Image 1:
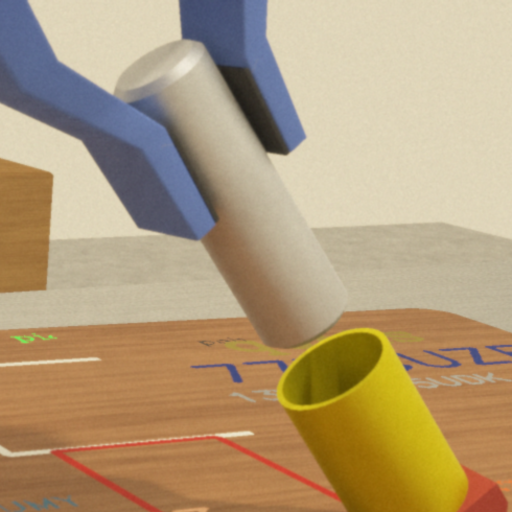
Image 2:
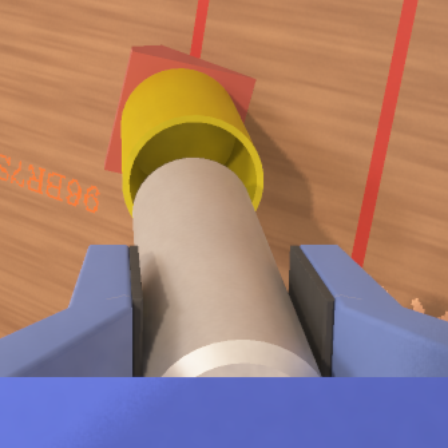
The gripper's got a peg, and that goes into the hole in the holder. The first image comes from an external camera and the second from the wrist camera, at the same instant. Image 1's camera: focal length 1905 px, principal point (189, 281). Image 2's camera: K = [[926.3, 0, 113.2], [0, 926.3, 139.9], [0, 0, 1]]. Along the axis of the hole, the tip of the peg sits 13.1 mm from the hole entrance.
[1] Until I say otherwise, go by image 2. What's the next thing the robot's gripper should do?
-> Move the peg 1.6 mm right. Then slide it straight in.
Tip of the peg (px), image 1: (307, 322)
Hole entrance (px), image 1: (332, 368)
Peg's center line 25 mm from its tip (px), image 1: (258, 240)
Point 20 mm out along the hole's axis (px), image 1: (293, 304)
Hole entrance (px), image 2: (192, 183)
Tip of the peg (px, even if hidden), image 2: (191, 210)
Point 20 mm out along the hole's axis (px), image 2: (201, 218)
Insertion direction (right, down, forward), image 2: [0.00, -0.29, 0.96]
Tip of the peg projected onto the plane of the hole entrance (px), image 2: (186, 188)
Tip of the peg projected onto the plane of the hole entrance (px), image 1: (332, 364)
